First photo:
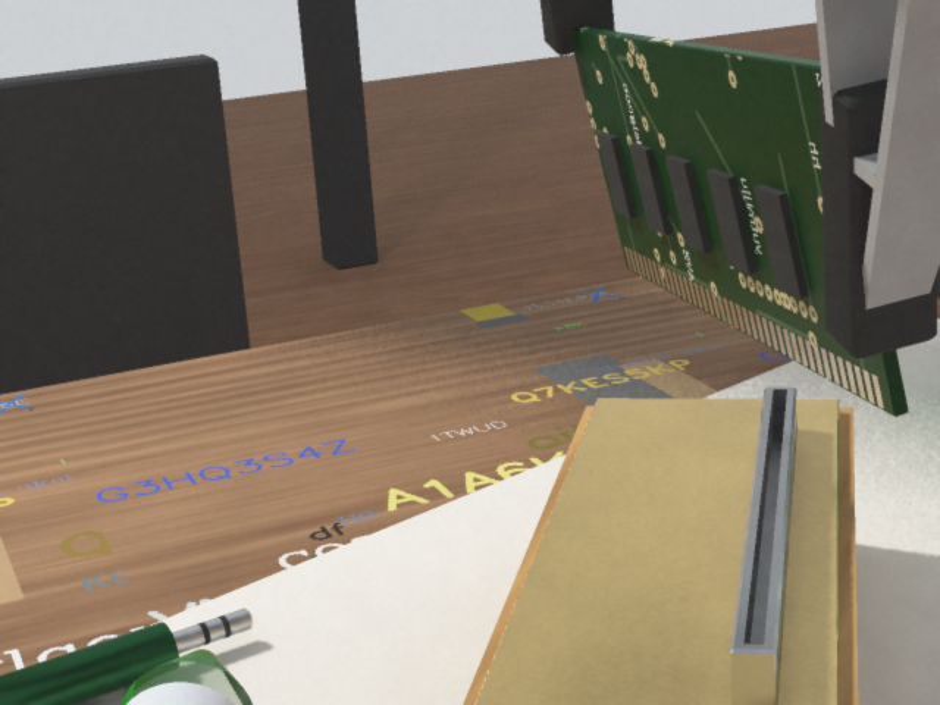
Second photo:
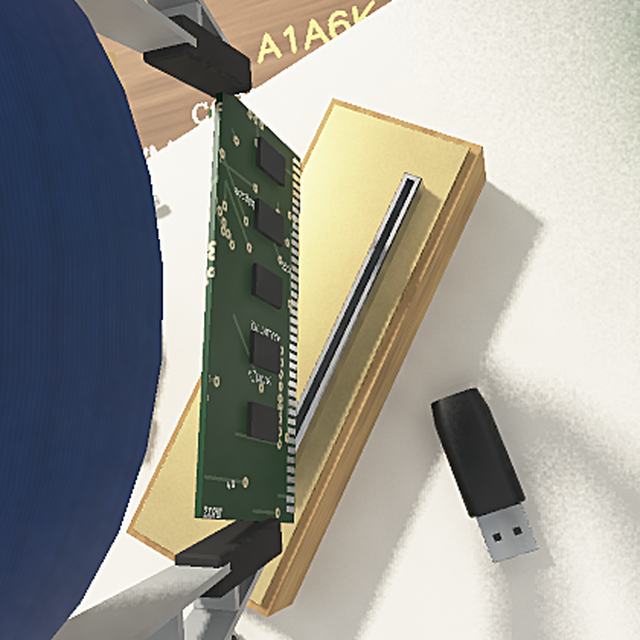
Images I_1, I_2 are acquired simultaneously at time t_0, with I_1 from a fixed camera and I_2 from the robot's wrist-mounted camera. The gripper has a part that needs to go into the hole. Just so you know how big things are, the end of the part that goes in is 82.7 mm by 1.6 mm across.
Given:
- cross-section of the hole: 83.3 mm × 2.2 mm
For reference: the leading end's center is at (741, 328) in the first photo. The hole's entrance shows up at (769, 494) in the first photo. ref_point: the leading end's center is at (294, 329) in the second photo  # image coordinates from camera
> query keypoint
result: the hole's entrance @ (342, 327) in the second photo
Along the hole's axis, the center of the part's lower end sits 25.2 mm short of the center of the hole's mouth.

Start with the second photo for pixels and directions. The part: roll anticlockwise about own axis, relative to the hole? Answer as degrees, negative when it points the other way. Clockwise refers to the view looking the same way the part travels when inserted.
26.1

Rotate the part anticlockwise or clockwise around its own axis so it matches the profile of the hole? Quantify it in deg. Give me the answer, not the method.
Clockwise, 26.1°

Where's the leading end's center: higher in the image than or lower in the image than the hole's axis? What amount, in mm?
Lower, 4.9 mm

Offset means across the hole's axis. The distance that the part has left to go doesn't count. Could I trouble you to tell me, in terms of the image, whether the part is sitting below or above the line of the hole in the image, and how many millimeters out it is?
Below, 4.9 mm

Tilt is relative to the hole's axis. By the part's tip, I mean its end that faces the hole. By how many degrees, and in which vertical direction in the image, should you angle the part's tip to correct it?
3.3° up

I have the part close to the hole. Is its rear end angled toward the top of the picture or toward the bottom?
Top

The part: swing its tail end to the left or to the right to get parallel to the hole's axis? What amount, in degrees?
Right, 10.5°

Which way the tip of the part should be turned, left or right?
It should be turned to the left.
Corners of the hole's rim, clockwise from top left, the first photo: (772, 392), (787, 392), (764, 638), (744, 638)
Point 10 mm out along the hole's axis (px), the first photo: (768, 423)
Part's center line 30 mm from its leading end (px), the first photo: (688, 94)
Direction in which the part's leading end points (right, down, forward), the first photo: [0.26, 0.92, 0.28]
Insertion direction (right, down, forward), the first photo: [0.07, 0.95, 0.30]
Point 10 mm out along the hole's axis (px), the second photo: (333, 320)
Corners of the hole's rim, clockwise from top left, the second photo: (405, 183), (412, 185), (277, 477), (269, 473)
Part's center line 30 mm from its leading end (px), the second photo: (226, 293)
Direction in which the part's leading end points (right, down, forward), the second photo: [0.46, 0.25, 0.85]
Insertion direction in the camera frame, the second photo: [0.30, 0.21, 0.93]
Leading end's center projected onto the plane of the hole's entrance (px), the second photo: (321, 348)
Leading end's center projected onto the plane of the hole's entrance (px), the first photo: (745, 515)

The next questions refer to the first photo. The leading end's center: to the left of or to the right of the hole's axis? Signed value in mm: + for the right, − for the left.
-3.1
